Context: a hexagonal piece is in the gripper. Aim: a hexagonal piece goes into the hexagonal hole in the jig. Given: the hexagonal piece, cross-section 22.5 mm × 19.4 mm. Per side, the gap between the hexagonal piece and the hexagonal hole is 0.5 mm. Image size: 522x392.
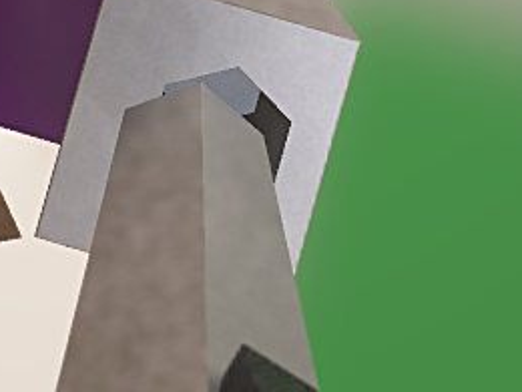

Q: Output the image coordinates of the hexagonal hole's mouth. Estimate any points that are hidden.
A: [217, 140]
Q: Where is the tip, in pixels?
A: [186, 162]
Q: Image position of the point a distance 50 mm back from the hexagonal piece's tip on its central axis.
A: [183, 304]
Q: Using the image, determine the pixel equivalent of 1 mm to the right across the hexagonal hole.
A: 6.5
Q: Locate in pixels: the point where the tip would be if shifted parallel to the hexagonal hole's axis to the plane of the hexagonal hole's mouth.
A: [187, 125]
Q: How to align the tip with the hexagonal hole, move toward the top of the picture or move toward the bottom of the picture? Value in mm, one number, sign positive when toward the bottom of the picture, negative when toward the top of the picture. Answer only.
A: 2
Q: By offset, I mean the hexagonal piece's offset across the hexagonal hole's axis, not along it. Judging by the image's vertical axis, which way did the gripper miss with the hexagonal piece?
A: Up
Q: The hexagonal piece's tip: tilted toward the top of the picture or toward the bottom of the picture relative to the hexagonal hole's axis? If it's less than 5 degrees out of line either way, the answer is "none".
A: none
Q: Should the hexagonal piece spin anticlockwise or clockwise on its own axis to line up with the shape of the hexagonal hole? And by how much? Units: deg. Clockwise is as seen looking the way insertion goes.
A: Clockwise, 6 degrees
